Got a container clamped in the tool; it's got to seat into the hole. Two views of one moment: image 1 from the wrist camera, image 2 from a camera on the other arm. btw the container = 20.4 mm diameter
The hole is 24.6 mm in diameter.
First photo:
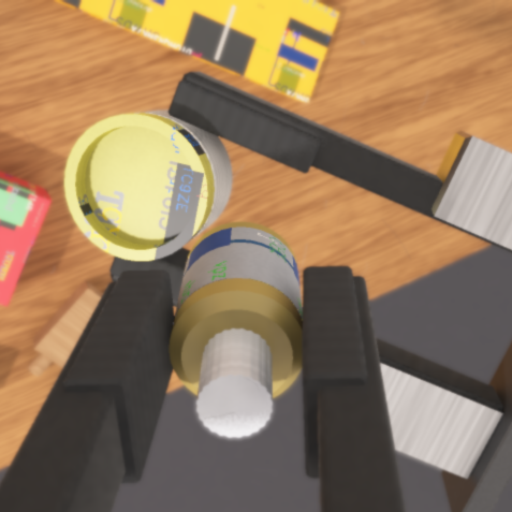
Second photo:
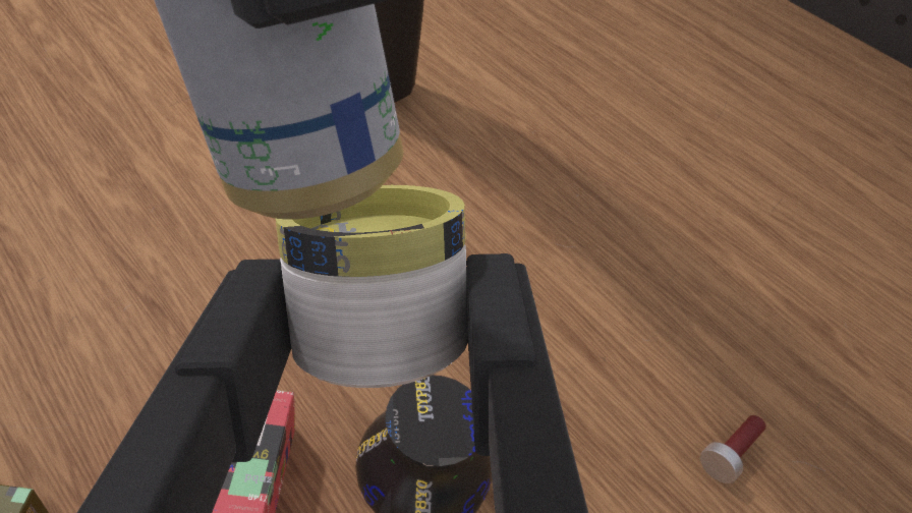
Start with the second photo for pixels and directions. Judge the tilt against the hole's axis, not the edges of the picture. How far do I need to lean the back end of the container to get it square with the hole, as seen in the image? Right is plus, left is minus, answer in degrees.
9°

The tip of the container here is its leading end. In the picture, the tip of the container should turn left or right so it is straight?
left

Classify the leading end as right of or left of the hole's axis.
left

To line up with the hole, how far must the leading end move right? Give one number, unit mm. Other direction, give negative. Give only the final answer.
+6.4

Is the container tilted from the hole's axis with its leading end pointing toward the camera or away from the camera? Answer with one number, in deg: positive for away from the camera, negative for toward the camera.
+12

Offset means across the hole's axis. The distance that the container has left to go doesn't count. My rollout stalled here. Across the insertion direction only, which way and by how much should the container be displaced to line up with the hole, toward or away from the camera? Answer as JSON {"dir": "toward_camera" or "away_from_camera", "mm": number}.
{"dir": "away_from_camera", "mm": 25.9}

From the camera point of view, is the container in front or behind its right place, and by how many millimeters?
In front, 25.9 mm
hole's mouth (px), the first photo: (135, 189)
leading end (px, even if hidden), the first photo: (242, 268)
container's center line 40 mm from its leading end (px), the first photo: (235, 395)
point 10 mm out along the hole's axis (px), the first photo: (117, 196)
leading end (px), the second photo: (319, 182)
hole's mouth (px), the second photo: (370, 208)
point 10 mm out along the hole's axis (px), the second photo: (366, 144)
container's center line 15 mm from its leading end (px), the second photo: (283, 54)
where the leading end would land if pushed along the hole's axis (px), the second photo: (328, 269)
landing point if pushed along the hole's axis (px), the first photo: (253, 255)
